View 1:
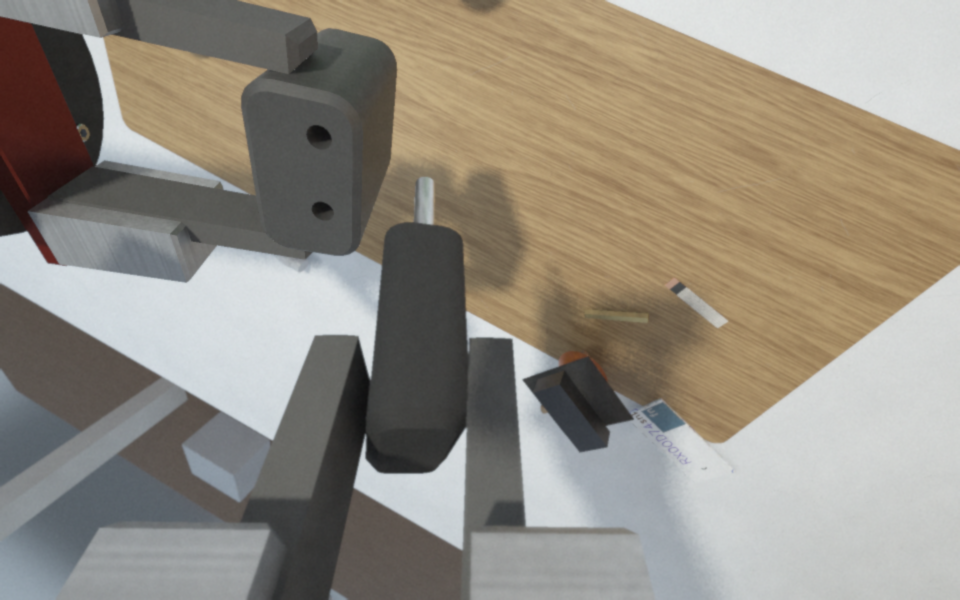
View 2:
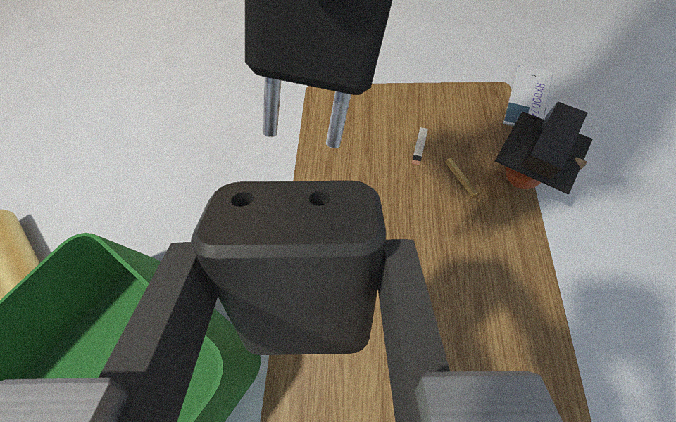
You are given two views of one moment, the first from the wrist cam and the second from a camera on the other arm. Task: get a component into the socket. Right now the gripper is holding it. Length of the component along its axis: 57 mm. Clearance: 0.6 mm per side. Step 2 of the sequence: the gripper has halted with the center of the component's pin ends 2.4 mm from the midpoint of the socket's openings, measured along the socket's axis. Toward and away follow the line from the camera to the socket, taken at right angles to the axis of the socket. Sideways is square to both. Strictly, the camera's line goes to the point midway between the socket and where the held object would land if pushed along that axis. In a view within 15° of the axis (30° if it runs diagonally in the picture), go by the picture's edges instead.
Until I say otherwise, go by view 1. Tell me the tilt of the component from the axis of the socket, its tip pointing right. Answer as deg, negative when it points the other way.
-9
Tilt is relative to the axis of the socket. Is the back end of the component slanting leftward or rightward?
It slants rightward.
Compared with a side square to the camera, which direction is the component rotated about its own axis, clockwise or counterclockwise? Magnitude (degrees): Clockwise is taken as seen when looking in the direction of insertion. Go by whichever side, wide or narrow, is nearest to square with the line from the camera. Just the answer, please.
Clockwise, 5 degrees
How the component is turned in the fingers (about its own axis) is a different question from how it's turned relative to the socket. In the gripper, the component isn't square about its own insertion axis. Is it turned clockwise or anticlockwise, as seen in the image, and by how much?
clockwise, 12°
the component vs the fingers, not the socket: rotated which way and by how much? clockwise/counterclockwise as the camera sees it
clockwise, 12°
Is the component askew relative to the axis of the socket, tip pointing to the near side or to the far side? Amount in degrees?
Near side, 9 degrees
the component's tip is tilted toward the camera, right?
yes
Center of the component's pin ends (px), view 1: (420, 213)
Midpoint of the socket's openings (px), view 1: (321, 176)
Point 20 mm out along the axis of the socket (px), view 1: (292, 223)
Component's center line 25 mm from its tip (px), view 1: (417, 297)
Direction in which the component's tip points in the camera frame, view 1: [-0.06, -0.82, 0.57]
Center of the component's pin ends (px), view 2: (301, 140)
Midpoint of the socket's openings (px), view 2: (281, 198)
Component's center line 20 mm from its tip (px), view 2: (310, 69)
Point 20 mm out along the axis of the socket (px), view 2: (267, 122)
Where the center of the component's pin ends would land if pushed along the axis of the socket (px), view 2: (302, 147)
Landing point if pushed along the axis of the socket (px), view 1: (421, 208)
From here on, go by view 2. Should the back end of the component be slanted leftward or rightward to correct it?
It should be slanted leftward.
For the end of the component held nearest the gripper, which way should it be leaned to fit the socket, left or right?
left
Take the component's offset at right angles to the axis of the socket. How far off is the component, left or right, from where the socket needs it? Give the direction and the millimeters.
7 mm right
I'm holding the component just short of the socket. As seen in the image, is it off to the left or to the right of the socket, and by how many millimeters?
To the right, 7 mm
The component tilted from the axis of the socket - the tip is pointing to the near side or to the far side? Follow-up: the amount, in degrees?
Near side, 4 degrees
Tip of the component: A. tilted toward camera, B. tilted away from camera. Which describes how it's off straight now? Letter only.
A
